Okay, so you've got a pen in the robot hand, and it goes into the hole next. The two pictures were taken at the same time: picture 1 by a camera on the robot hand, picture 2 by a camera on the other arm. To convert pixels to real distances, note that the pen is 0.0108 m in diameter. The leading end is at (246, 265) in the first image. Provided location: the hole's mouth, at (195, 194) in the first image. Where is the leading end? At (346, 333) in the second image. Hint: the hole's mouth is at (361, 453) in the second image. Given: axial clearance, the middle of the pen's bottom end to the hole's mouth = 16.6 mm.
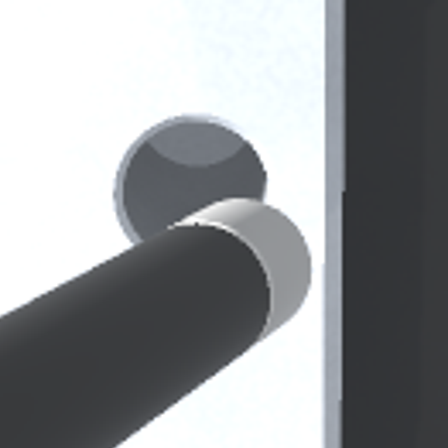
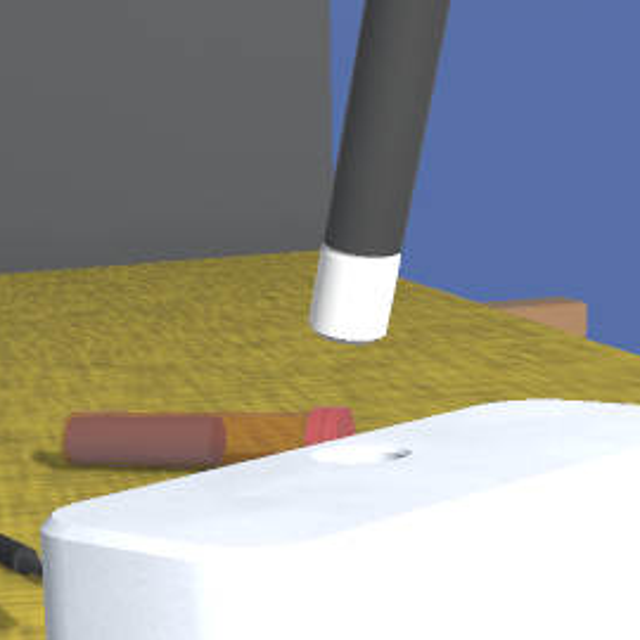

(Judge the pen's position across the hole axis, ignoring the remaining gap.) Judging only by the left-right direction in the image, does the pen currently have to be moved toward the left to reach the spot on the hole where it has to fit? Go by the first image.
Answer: Yes
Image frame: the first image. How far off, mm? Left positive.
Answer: -4.1 mm
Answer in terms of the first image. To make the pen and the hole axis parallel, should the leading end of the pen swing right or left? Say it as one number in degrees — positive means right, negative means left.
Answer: -17
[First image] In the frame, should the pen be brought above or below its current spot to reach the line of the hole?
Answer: Above
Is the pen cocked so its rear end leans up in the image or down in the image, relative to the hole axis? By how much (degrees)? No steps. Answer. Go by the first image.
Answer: 3 degrees up
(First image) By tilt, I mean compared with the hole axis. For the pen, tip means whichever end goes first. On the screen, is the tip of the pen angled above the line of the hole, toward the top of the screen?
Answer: No
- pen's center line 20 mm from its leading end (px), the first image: (169, 313)
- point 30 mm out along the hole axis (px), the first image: (193, 281)
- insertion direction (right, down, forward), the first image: [0.18, -0.25, 0.95]
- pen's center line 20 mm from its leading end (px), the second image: (371, 194)
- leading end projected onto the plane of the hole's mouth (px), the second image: (347, 449)
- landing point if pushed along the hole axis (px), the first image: (243, 217)
